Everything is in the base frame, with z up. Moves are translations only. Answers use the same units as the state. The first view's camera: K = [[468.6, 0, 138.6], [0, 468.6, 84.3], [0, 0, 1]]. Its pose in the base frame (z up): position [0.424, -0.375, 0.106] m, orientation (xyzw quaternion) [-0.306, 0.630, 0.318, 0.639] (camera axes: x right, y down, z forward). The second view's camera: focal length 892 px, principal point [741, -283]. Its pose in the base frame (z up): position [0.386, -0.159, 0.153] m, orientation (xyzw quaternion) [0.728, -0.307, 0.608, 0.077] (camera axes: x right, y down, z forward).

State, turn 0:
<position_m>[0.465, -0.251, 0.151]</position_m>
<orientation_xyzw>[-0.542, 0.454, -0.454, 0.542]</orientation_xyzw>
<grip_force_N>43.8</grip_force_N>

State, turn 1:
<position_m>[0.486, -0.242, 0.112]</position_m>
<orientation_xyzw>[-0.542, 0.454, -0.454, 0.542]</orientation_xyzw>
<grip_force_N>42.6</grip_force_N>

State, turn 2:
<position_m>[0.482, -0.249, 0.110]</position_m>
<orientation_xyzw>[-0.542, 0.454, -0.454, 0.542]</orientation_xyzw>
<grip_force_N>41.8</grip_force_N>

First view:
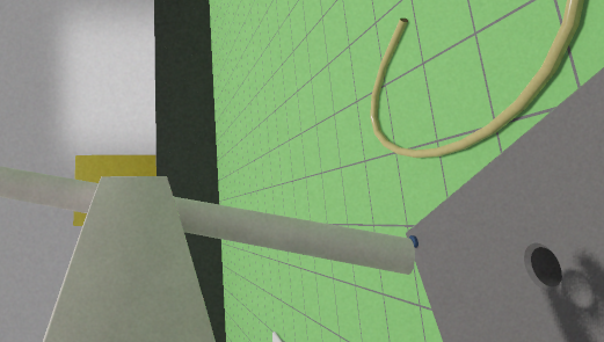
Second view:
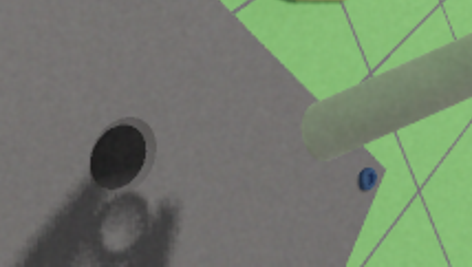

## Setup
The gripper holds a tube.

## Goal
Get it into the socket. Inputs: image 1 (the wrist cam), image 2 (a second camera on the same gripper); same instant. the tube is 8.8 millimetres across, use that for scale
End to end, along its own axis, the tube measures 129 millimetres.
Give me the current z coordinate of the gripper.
0.110
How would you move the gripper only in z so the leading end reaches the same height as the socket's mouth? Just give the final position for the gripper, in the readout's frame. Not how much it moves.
[0.482, -0.249, 0.075]
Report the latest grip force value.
41.8 N
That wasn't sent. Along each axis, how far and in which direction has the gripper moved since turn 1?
[-0.004, -0.007, -0.002]
